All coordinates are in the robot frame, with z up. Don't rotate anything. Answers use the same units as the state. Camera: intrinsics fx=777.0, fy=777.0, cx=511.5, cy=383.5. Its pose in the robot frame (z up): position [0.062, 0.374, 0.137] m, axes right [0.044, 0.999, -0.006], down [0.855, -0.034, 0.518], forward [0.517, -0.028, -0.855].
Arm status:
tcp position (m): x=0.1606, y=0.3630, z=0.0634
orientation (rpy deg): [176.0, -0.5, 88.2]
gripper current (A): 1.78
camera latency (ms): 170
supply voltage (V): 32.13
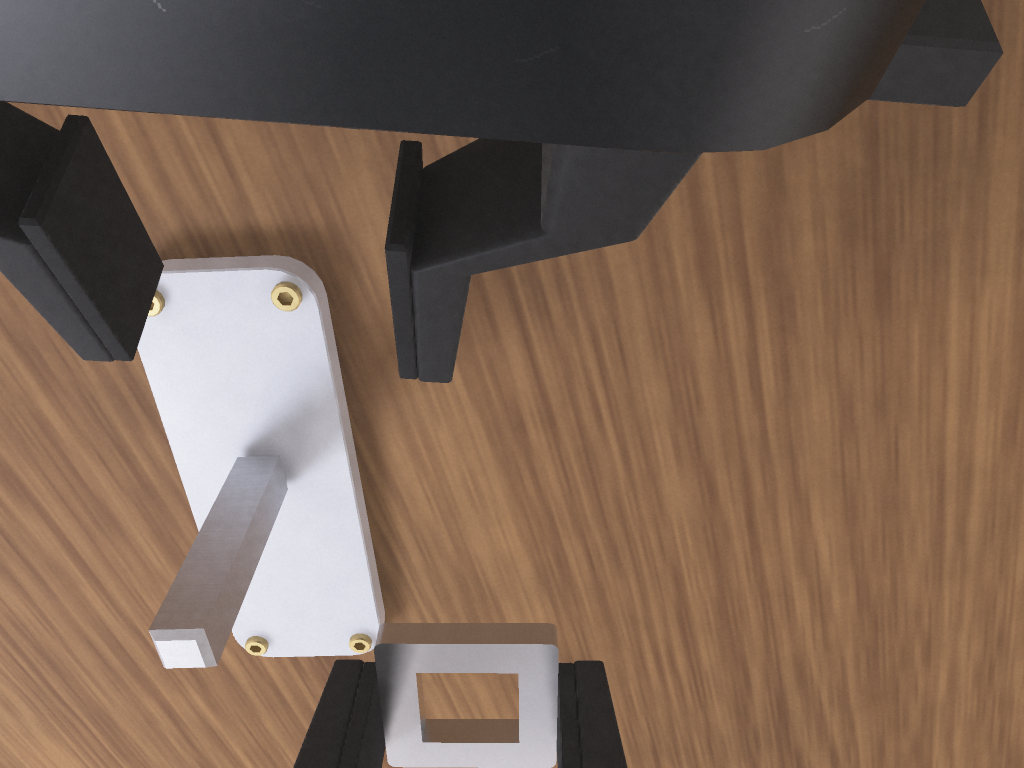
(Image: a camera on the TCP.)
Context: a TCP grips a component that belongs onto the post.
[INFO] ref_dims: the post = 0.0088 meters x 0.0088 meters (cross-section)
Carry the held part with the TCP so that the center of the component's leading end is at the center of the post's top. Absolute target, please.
x=0.1609, y=0.3164, z=0.0561
